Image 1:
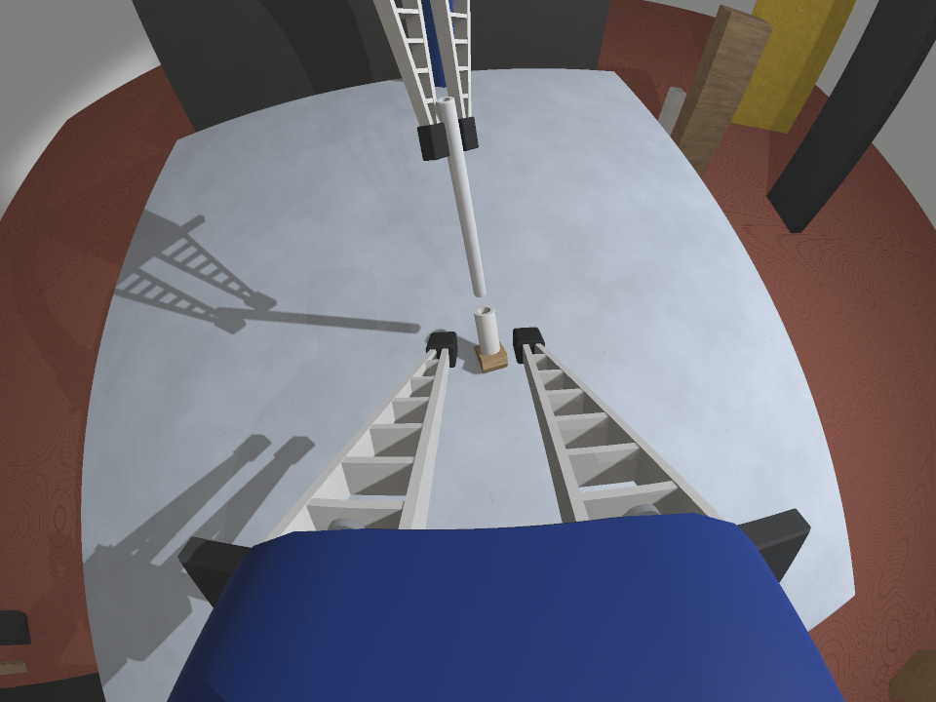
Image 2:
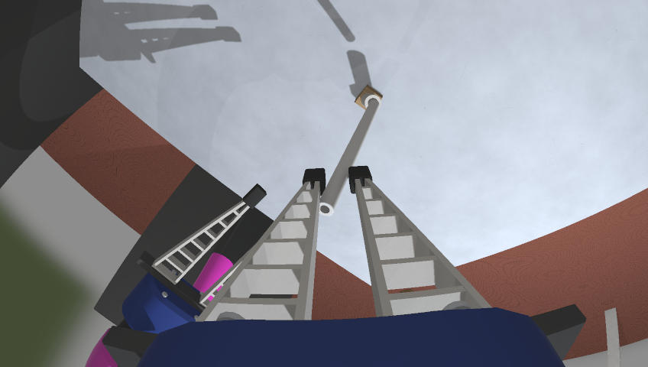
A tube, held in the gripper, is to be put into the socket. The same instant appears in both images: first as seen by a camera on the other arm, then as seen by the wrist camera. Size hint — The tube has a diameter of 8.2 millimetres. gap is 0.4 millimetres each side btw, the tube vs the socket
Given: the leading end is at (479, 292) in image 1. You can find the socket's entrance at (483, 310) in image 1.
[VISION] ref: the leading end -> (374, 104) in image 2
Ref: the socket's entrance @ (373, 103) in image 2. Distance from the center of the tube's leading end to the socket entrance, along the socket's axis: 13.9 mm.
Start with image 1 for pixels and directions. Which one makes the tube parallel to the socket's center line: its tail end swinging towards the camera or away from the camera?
away
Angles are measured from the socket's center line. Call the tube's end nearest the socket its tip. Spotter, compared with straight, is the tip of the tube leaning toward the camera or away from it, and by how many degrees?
Away from the camera, 22.8°
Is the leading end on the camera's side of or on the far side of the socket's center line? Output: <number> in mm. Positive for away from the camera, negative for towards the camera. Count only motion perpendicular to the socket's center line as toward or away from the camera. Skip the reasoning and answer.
0
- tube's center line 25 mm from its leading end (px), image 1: (475, 266)
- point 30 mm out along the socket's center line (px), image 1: (477, 270)
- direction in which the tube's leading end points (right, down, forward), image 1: [0.13, 0.53, 0.83]
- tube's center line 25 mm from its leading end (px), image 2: (368, 115)
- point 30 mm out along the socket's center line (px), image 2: (378, 106)
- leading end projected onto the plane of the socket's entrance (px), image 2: (372, 102)
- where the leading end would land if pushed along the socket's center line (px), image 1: (483, 310)
